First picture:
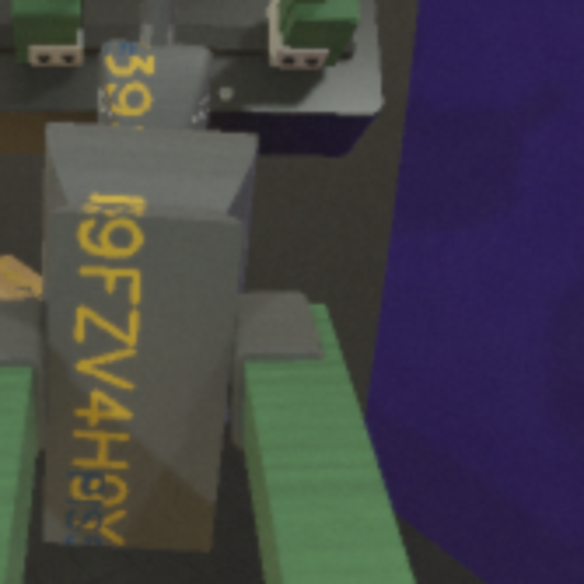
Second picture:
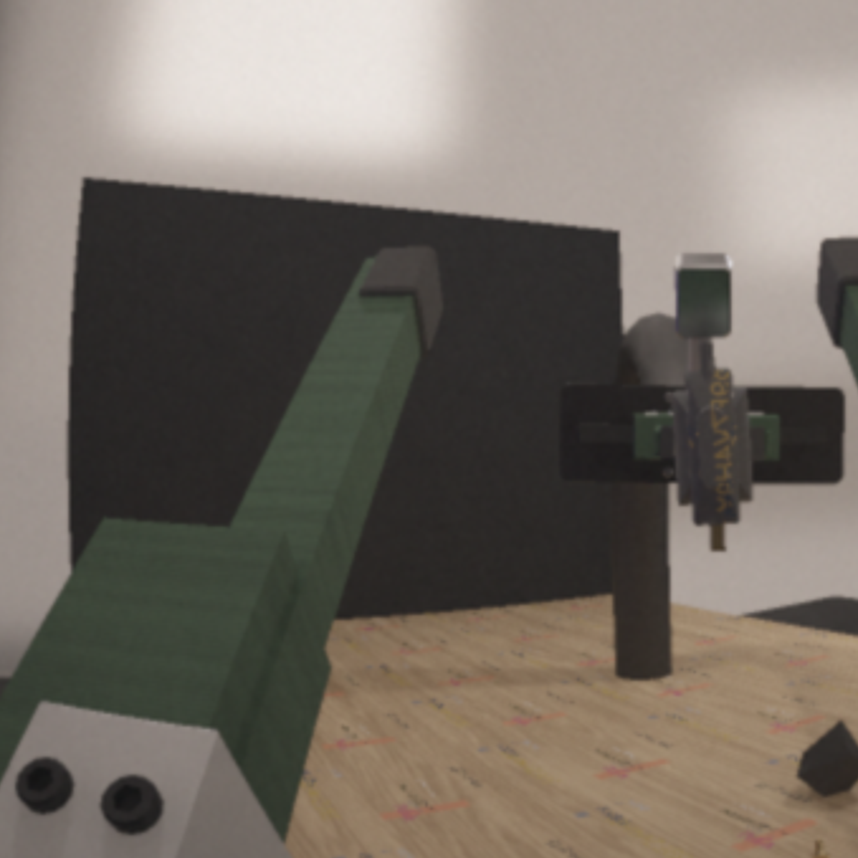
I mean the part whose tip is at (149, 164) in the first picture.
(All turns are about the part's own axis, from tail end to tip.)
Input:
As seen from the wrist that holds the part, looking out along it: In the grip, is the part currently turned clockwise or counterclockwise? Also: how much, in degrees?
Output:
4° clockwise

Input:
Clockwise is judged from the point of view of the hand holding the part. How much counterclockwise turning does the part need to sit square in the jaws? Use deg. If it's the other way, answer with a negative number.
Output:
4

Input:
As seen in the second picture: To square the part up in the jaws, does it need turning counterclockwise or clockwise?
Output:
Clockwise

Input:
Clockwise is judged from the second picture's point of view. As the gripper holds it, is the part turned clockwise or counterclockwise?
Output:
Counterclockwise
